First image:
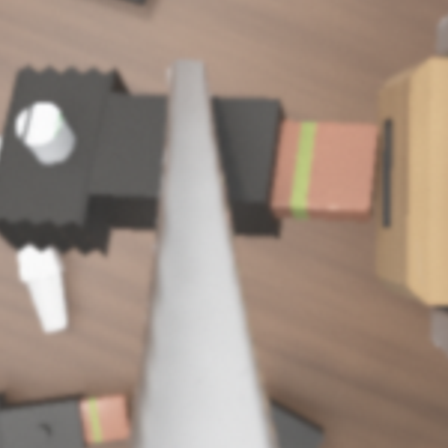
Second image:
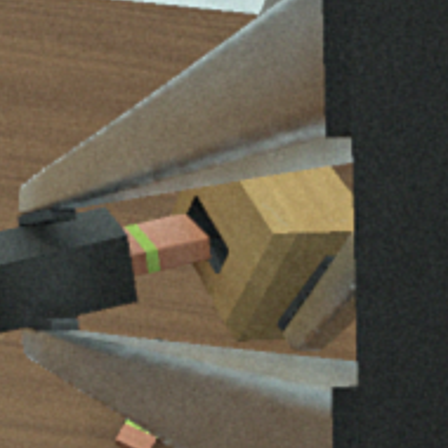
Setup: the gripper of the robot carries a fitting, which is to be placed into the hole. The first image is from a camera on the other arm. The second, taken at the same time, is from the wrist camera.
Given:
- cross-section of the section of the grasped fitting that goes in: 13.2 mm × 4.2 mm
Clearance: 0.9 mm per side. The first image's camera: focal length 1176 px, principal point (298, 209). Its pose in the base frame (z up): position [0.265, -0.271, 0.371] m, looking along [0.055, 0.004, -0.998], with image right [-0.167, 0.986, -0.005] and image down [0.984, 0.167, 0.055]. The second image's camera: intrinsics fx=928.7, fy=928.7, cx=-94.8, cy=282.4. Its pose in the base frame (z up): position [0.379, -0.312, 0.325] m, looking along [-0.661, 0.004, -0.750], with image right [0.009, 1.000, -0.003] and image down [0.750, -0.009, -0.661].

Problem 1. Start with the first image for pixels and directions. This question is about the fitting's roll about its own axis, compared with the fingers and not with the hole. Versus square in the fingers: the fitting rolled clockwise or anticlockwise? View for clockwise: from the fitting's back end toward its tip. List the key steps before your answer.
Across its tip, its midline runs from (370, 215) to (379, 132)
Square in the fingers, that would run from (369, 204) to (380, 143)
So it's rolled about 22° clockwise
Answer: clockwise
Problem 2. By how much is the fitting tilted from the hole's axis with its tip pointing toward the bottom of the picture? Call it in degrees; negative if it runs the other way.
1
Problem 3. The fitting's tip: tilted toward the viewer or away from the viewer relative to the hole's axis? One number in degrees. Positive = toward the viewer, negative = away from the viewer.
18
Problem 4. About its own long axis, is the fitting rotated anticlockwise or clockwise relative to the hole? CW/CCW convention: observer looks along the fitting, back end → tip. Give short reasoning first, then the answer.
Across its tip, its midline runs from (370, 215) to (379, 132)
Matched to the hole, that would run from (372, 219) to (377, 127)
So it's rolled about 25° anticlockwise
Answer: anticlockwise
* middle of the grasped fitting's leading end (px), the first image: (375, 173)
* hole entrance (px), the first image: (387, 173)
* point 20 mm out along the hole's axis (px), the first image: (241, 171)
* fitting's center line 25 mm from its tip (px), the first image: (198, 165)
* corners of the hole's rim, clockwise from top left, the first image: (383, 119), (392, 116), (391, 229), (382, 228)
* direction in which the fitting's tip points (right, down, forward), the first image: [0.98, 0.05, -0.18]
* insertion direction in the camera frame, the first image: [0.99, 0.01, 0.13]
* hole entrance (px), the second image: (206, 234)
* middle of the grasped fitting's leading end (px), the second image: (197, 235)
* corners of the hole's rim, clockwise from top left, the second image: (195, 192), (230, 251), (217, 277), (184, 218)
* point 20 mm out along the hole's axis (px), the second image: (97, 236)
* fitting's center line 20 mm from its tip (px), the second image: (82, 261)
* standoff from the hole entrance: 1.7 mm
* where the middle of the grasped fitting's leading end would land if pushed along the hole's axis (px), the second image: (205, 235)
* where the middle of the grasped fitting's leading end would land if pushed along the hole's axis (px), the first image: (386, 173)
